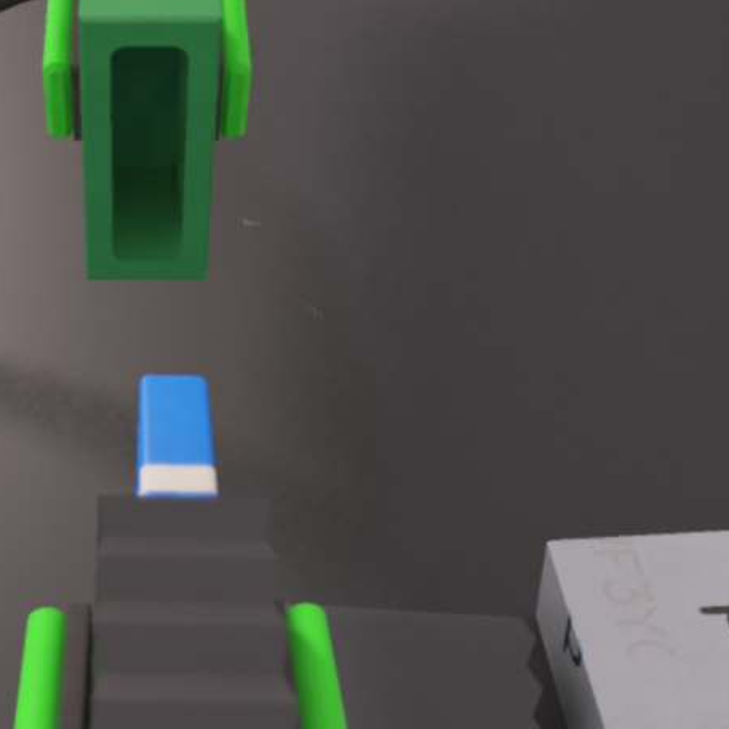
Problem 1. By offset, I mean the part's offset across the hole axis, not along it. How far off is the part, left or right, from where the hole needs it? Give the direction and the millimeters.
1.2 mm right

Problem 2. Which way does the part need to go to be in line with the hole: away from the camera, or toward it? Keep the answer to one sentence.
It needs to go toward the camera.

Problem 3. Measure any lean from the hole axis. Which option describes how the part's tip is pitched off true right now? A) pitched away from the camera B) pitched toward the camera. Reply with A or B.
A
